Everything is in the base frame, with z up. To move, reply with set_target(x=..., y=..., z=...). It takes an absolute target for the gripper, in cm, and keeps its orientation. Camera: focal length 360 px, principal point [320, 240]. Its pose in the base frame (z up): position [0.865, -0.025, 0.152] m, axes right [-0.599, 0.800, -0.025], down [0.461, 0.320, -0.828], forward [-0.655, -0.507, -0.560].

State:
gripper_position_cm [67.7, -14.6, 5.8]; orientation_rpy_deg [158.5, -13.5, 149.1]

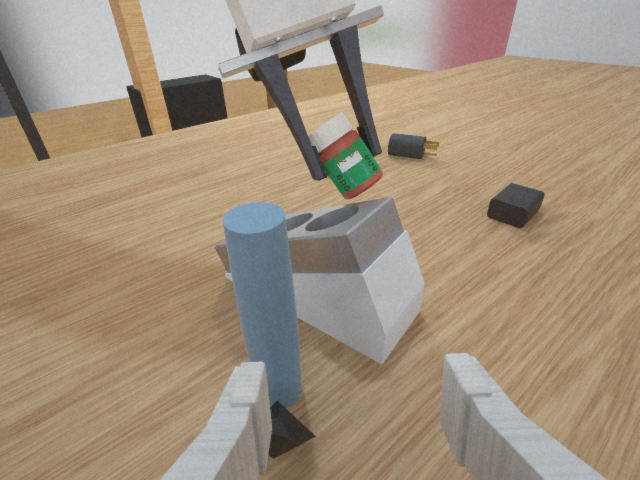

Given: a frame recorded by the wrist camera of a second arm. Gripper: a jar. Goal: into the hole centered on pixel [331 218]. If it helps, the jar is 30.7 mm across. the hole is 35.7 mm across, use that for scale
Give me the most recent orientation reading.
[158.5, -13.5, 149.1]
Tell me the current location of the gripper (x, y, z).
[67.7, -14.6, 5.8]
